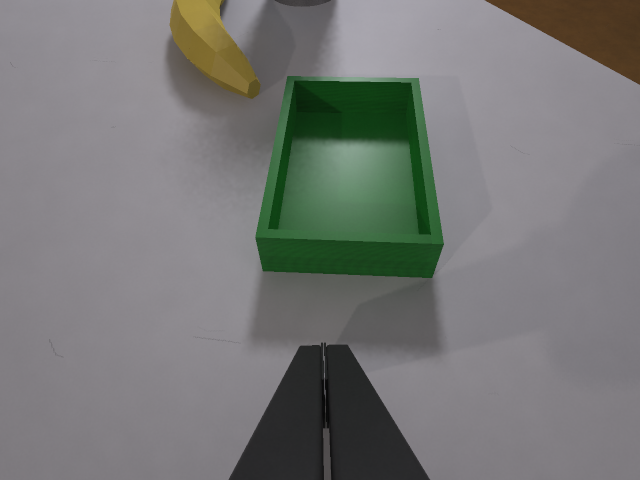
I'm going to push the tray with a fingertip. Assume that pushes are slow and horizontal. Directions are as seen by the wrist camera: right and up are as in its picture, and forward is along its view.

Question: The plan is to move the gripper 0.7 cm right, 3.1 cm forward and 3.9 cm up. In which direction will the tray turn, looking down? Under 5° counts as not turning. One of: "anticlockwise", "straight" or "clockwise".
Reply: straight

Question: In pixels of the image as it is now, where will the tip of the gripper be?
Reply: (340, 240)
